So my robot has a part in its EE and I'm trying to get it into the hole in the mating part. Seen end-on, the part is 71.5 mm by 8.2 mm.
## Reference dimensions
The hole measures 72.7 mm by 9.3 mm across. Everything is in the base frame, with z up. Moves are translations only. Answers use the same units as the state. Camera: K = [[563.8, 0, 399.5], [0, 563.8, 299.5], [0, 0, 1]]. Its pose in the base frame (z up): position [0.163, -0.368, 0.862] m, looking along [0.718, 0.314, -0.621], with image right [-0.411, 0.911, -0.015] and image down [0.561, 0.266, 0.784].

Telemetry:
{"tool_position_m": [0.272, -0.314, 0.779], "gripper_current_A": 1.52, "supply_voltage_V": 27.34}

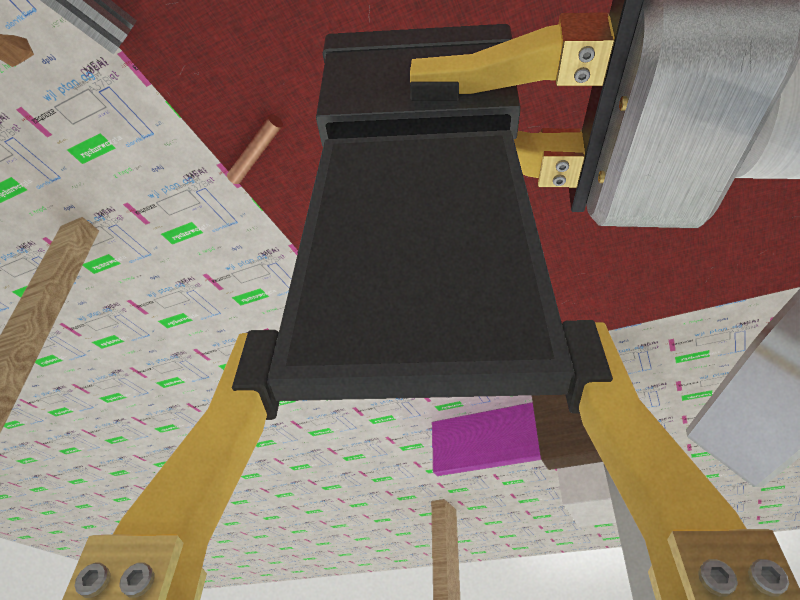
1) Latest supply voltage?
27.34 V

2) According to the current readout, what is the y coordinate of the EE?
-0.314
